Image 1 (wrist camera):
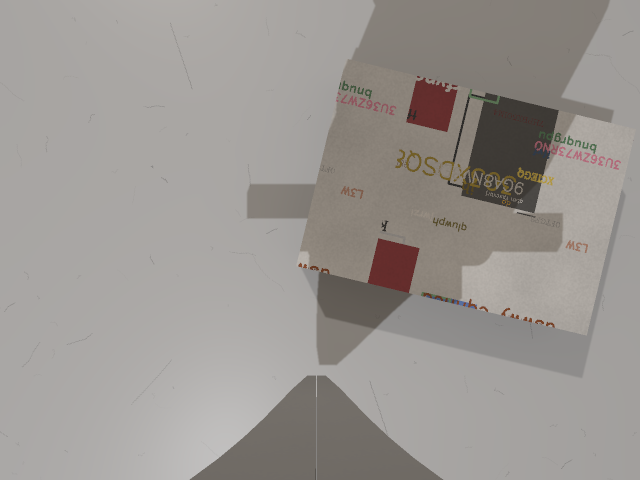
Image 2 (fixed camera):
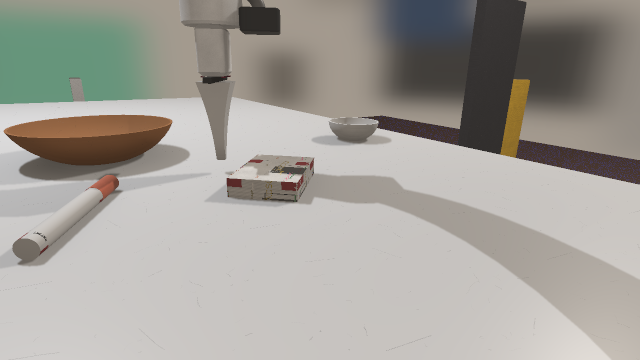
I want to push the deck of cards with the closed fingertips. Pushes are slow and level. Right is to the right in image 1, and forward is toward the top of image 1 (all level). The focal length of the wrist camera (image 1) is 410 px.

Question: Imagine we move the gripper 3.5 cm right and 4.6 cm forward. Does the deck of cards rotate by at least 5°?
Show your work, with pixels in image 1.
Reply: The push goes from [316, 389] to [420, 252].
In image 1, it goes mostly up.
The center of mass is at [456, 200]. Projected to the push's height, it's at [461, 198].
The push's line passes through the center of mass.
Pushing up, through the center of mass, slides it with almost no turn.
Answer: No.

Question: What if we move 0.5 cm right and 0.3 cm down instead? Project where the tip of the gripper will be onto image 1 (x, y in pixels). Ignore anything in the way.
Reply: [331, 387]
